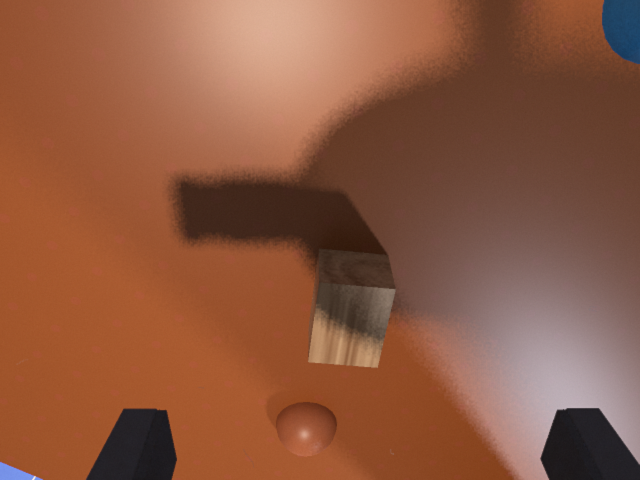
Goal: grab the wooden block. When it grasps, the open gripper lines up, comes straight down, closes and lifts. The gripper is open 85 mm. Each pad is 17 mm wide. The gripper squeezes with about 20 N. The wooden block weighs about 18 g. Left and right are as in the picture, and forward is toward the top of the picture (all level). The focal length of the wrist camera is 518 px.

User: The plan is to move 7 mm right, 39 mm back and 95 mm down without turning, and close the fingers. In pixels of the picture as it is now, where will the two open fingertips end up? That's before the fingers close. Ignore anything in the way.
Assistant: (255, 310) and (456, 310)

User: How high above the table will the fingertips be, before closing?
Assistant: 13 mm

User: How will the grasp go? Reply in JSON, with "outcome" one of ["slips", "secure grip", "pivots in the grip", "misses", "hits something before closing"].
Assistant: {"outcome": "secure grip"}

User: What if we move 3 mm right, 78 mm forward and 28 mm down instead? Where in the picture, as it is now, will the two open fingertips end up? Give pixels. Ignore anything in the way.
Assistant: (166, 49) and (596, 50)

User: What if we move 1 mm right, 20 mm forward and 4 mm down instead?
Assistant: (166, 353) and (563, 353)

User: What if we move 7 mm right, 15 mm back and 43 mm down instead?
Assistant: (235, 352) and (507, 352)
